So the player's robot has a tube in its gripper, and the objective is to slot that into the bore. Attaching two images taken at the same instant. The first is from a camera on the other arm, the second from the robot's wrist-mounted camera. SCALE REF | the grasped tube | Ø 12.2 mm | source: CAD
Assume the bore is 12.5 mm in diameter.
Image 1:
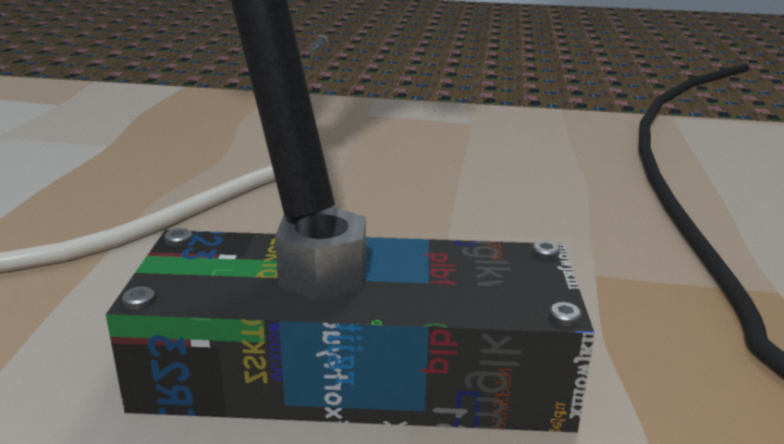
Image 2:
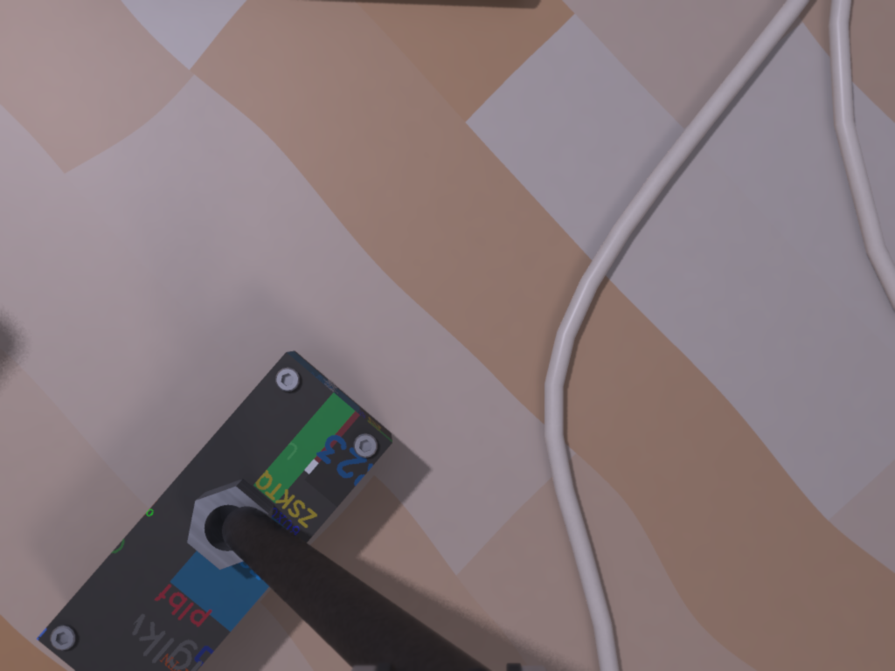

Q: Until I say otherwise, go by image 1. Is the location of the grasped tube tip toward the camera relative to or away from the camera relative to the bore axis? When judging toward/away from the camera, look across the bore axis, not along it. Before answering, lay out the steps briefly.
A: Image 1: tip at x=309, y=210, bore at x=321, y=226
Image 2: tip at x=245, y=529, bore at x=227, y=527
Let g be the gap along the axis, d the offset away from image 1's camera, and s the offset to the right in image 1
s ≈ -2.7 mm
In image 1 it looks 3.9 mm out along the axis: 0.89 g + 0.45 d = 3.9
In image 2 it looks 3.8 mm across the axis (right is positive): 0.99 d + 0.11 s = 3.8
Solving: g = 2.3 mm, d = 4.1 mm
=> away
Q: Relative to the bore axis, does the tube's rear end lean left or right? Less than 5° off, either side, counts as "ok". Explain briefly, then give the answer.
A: Tip at x=309, y=210
30 mm back along its center line: x=278, y=82
If it were straight, that would be at x=304, y=85
The difference has a component of 26.9 px left
At about 4.55 px/mm, that's 26.9 / 4.55 = 5.9 mm
Its rear end leans asin(5.9 / 30) = 11° that way, so its tip points right
=> left
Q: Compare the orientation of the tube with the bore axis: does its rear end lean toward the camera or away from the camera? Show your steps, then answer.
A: If it were straight, the tube would be seen about 64° from end-on
It's seen about 82° from end-on
Its rear end leans 82 - 64 = 18° away from the camera, so its tip points toward the camera
=> away
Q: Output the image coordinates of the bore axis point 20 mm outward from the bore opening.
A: x=319, y=145
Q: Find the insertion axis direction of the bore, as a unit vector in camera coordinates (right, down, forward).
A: [-0.02, 0.89, 0.45]
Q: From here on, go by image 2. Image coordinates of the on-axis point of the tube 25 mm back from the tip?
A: x=267, y=547
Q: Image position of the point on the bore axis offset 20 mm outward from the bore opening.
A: x=214, y=545
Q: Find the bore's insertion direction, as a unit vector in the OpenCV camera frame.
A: [-0.08, 0.00, 1.00]
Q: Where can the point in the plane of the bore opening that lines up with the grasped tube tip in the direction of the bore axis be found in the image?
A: x=246, y=527
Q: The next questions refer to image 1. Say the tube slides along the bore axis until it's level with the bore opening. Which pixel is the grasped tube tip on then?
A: x=310, y=218
